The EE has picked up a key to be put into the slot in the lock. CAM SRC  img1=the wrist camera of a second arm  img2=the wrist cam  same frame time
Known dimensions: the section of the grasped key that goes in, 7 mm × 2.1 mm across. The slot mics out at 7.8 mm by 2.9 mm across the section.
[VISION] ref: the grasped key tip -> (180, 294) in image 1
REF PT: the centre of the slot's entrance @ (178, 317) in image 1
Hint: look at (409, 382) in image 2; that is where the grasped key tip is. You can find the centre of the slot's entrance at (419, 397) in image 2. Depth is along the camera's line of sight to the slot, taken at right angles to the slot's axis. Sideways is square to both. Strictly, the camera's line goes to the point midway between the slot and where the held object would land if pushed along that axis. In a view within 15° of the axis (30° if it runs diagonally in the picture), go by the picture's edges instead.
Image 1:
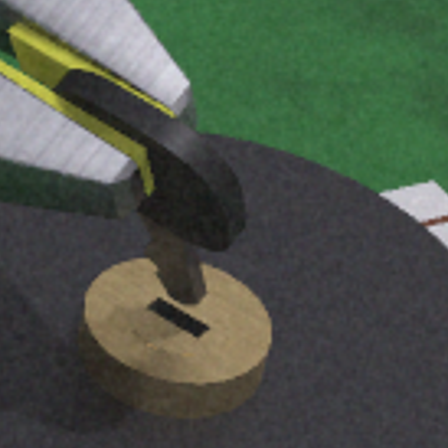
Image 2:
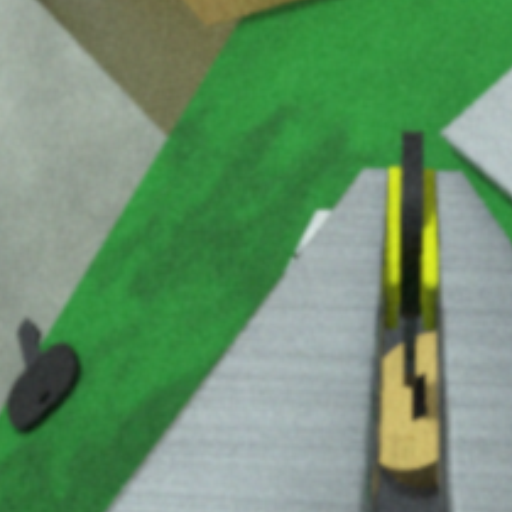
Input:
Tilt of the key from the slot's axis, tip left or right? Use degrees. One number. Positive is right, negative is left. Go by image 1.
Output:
11
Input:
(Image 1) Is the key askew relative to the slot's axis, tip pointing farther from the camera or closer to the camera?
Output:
Farther
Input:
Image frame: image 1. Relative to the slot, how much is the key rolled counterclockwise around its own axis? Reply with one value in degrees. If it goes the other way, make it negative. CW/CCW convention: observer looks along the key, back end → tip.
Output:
-1
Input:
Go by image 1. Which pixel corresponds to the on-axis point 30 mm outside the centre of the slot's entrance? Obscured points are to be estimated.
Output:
(222, 118)
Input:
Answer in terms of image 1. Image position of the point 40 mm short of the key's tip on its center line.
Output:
(141, 139)
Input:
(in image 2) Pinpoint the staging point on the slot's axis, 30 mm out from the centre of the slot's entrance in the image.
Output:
(319, 290)
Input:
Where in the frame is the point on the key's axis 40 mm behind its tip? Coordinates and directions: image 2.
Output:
(411, 195)
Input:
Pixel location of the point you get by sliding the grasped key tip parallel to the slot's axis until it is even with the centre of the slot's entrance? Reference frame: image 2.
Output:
(422, 395)
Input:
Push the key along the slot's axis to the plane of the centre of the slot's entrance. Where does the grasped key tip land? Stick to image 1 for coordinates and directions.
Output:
(175, 320)
